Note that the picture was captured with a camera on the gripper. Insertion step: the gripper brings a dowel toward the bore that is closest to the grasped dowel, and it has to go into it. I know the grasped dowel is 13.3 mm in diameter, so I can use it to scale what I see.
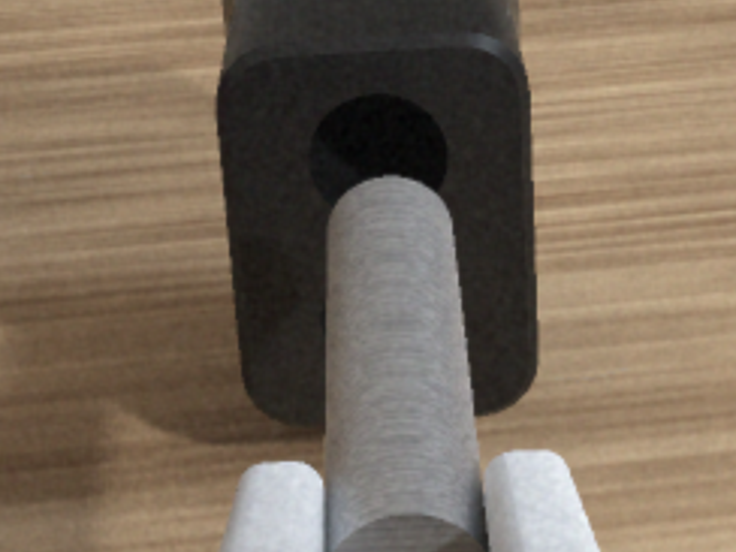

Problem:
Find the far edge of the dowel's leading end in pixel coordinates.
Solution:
(391, 287)

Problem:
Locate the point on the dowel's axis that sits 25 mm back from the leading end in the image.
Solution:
(396, 357)

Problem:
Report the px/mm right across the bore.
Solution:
8.4

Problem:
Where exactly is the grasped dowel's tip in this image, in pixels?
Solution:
(389, 232)

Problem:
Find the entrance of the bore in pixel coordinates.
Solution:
(378, 159)

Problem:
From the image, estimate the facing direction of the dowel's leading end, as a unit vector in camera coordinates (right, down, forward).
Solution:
[-0.04, -0.43, 0.90]

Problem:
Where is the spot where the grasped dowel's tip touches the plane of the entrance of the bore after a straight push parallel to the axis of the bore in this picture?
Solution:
(386, 146)

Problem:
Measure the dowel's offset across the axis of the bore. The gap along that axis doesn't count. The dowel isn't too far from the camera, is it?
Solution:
No, it isn't.

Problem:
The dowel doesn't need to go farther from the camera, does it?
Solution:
Yes, it does.
